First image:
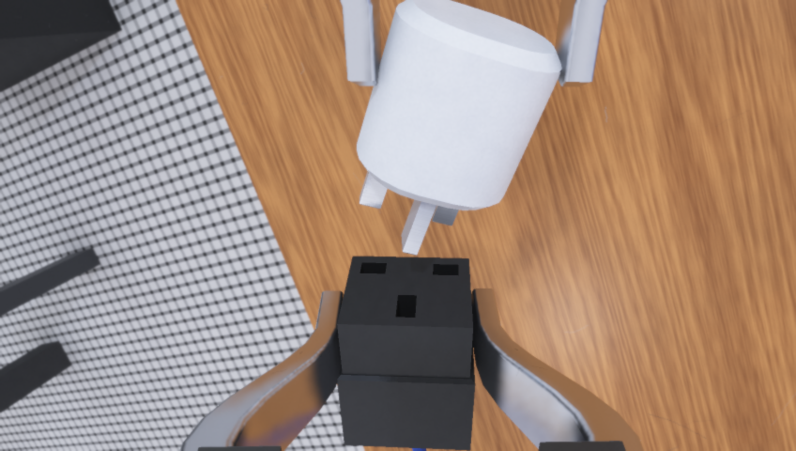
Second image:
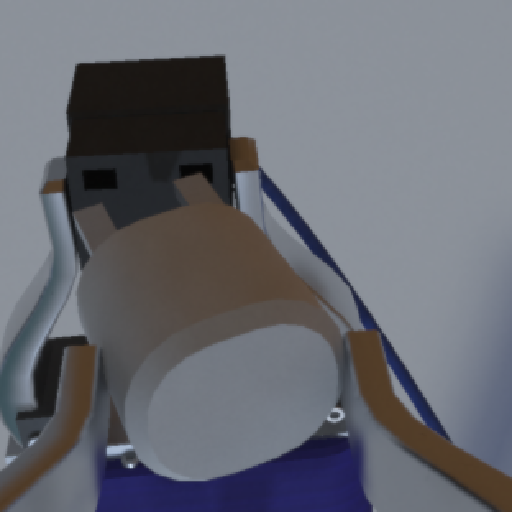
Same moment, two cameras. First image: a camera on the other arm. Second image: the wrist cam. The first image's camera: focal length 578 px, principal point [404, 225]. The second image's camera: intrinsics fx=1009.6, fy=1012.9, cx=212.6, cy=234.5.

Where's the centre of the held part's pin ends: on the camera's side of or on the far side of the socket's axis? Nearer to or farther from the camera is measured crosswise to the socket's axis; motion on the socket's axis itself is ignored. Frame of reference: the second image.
camera's side

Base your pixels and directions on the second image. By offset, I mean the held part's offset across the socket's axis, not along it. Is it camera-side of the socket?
Yes.

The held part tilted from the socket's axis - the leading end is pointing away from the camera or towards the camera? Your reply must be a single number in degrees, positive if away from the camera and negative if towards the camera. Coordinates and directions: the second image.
4

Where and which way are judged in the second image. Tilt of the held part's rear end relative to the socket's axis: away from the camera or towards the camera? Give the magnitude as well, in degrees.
towards, 4°

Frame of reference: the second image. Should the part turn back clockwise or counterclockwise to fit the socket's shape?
clockwise

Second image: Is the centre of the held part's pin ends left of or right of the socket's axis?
left

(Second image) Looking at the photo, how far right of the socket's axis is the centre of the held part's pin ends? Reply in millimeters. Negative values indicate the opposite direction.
-1

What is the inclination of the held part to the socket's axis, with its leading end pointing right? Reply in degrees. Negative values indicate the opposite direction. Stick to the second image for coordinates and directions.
-18

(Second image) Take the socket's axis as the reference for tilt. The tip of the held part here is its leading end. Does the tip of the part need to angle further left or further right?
Further right
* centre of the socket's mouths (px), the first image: [407, 288]
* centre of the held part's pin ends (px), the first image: [407, 230]
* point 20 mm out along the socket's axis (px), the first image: [406, 231]
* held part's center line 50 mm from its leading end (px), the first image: [470, 61]
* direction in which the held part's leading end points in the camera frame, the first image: [-0.30, 0.80, 0.51]
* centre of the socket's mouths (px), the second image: [151, 212]
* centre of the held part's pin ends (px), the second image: [146, 236]
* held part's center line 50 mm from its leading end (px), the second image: [226, 372]
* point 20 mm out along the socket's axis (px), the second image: [149, 260]
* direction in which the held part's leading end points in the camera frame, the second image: [-0.33, -0.47, 0.81]
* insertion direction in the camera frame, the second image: [-0.03, -0.54, 0.84]
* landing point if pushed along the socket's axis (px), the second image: [149, 195]
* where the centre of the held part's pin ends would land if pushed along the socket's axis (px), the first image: [408, 279]
